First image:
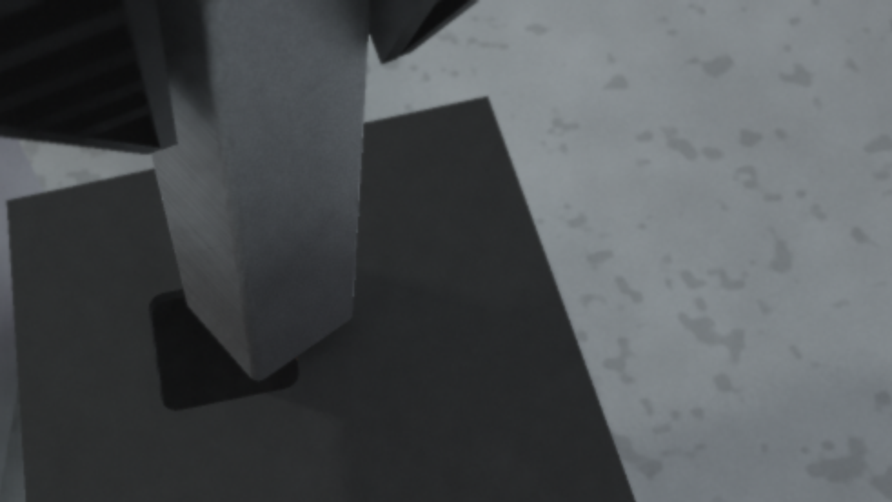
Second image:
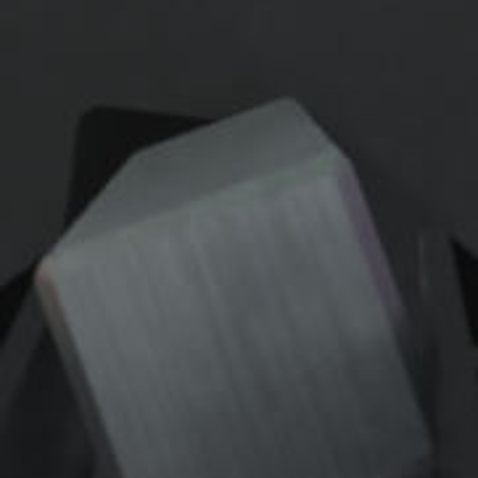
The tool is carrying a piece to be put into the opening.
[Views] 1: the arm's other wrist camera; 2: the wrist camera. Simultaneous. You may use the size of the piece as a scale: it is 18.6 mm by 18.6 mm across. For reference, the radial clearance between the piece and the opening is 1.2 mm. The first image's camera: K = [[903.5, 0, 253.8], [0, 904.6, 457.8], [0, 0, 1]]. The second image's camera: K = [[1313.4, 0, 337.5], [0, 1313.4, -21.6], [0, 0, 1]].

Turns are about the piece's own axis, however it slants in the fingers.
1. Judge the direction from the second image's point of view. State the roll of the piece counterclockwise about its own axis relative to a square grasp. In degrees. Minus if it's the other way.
17

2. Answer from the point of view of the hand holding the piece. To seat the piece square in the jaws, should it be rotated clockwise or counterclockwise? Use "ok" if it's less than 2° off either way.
clockwise

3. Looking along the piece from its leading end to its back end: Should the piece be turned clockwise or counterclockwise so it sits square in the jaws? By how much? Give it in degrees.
17° counterclockwise

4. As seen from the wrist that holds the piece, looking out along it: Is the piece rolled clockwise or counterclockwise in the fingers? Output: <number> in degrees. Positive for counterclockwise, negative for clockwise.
17
